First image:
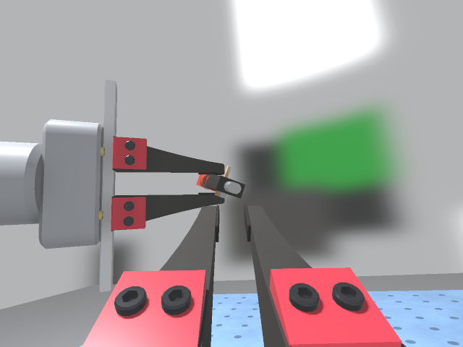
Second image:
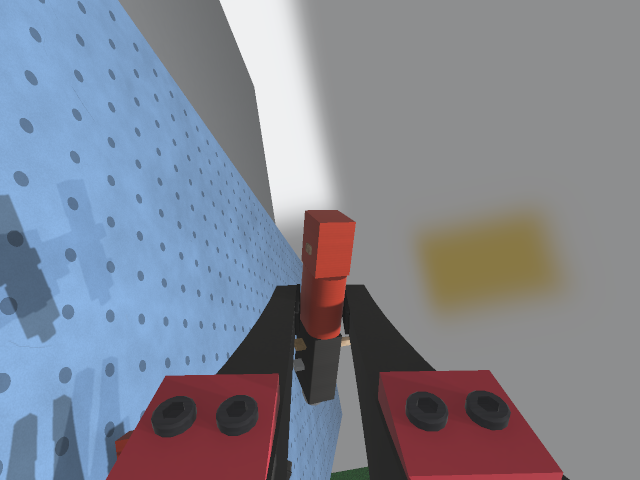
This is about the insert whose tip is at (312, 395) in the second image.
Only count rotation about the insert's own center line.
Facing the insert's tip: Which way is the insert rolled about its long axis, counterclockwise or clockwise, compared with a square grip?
Clockwise
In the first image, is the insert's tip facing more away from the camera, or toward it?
Toward
